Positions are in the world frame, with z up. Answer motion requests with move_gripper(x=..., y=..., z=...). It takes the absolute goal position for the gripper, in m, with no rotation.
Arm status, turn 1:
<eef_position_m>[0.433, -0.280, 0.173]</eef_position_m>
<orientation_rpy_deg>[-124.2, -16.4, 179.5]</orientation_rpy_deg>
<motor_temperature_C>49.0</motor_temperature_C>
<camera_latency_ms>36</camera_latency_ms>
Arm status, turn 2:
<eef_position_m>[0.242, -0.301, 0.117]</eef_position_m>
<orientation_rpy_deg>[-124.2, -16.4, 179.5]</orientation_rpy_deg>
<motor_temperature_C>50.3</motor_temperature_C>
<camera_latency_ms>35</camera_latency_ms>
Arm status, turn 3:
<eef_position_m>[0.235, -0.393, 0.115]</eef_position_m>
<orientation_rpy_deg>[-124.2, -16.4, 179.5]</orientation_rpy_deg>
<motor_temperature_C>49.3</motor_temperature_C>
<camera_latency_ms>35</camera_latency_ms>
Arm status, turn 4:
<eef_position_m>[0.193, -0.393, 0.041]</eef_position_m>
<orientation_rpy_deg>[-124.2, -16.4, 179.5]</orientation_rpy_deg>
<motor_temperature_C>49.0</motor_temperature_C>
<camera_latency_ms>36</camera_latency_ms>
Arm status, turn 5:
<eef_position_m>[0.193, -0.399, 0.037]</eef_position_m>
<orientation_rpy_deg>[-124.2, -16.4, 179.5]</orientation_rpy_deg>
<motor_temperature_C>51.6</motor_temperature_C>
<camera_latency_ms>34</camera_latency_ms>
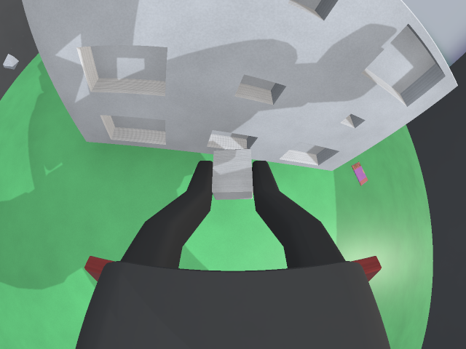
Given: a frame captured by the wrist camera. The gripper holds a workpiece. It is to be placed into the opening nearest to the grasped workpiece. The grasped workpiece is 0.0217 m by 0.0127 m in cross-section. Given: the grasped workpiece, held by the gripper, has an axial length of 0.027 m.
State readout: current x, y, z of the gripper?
[0.193, -0.399, 0.037]
